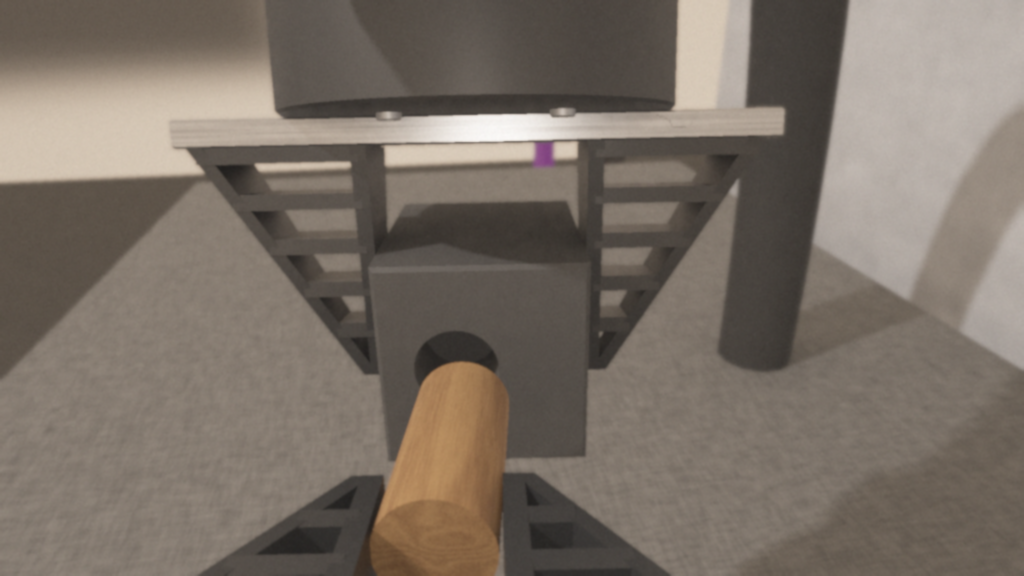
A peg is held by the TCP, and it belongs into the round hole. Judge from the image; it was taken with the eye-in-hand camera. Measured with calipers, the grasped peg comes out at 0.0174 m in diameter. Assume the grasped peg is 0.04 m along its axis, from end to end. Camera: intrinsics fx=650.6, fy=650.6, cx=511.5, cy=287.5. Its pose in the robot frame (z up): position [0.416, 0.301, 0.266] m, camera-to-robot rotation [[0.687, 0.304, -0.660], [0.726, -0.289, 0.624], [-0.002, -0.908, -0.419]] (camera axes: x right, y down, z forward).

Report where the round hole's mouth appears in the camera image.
(456, 369)

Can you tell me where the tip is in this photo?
(463, 403)

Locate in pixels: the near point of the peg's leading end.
(468, 362)

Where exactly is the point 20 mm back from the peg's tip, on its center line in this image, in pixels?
(451, 465)

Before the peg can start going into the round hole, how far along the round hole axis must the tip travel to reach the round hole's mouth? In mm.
13.4 mm

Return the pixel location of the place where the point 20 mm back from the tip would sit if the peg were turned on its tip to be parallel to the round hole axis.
(456, 467)

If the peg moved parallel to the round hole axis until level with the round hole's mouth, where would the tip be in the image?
(467, 369)

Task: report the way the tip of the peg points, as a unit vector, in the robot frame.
[-0.70, 0.70, -0.09]

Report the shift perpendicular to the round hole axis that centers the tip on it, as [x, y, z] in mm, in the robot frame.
[-1.5, -1.6, 0.1]

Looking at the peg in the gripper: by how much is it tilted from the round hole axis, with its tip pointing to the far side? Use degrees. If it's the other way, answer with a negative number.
1

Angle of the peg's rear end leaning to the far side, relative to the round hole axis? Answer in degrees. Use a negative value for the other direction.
-1

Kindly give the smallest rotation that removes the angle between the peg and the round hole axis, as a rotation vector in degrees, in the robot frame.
[1, 1, 2]

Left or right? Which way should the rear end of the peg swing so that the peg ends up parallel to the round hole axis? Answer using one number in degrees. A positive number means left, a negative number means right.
-3

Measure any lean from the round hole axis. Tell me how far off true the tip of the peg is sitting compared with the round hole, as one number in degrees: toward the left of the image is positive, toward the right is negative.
-3°
